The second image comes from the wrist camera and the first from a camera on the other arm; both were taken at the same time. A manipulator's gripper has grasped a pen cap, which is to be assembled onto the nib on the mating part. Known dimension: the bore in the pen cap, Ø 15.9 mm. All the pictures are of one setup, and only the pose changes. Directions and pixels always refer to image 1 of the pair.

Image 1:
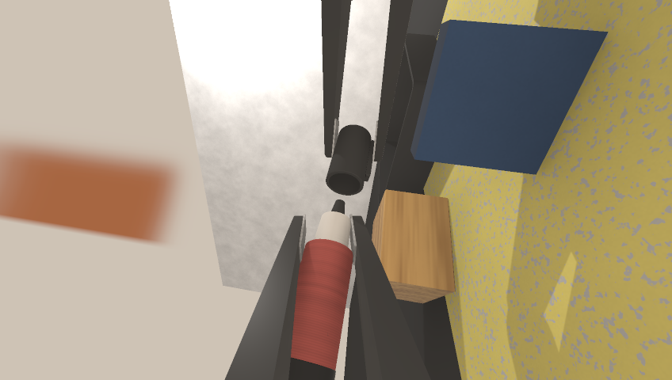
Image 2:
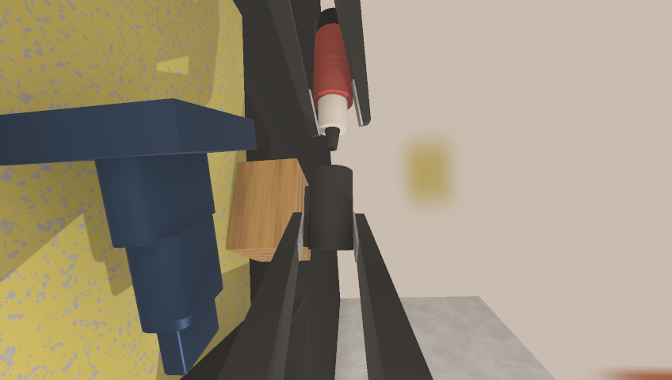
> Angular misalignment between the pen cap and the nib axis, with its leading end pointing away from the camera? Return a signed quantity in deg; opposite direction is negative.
0
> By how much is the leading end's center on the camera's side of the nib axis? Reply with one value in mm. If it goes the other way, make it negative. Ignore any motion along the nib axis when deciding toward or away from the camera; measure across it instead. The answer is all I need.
0.0

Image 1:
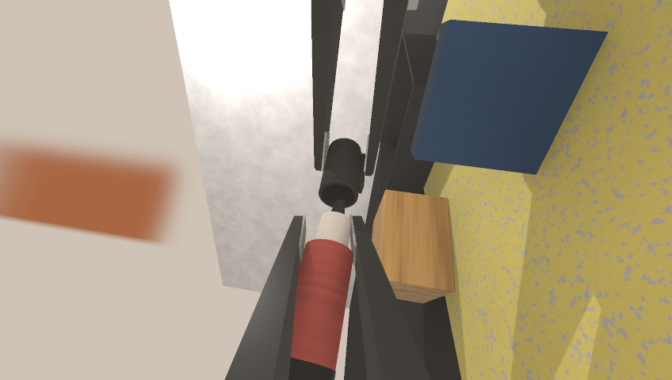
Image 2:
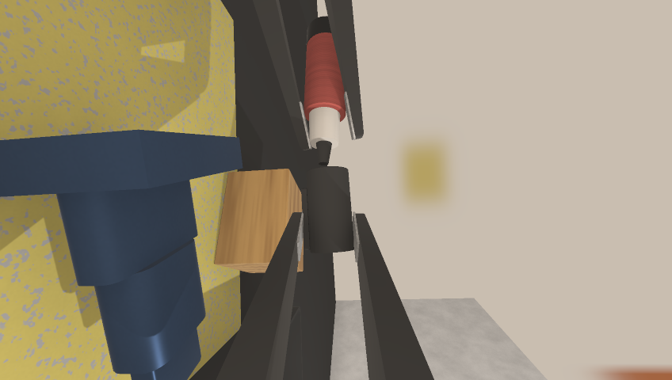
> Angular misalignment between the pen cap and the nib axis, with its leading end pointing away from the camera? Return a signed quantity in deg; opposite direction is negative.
-7
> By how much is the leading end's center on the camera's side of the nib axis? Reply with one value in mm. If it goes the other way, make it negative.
-0.3

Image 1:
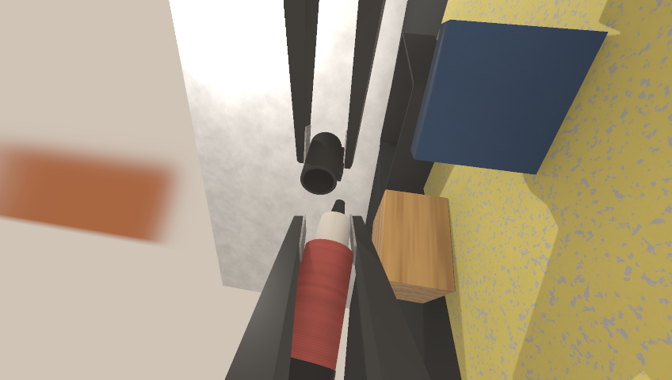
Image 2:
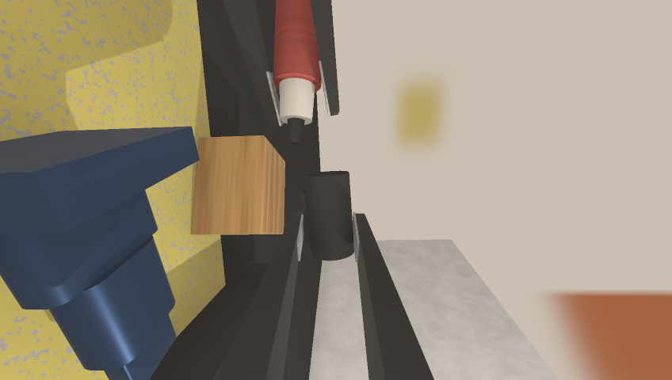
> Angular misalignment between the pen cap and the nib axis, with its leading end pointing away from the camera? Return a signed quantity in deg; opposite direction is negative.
-12
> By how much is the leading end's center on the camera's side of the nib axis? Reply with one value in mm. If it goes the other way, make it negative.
-4.3

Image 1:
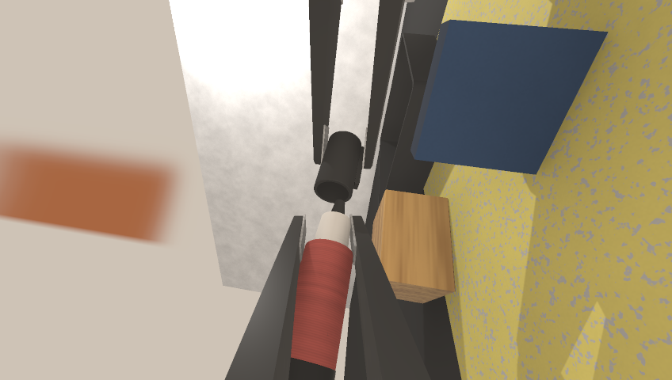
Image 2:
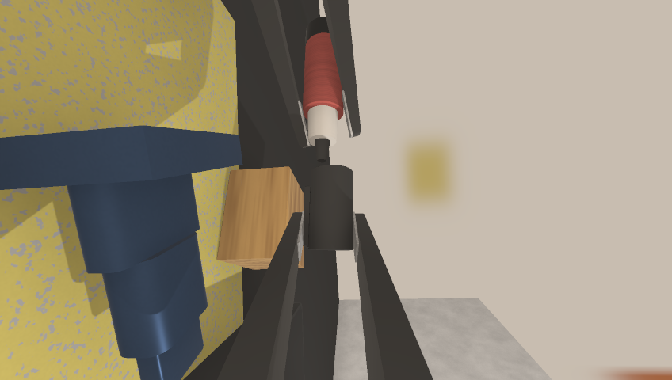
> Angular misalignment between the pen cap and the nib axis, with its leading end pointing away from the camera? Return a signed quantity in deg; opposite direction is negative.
0
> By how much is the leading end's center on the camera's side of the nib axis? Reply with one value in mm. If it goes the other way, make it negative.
-0.9
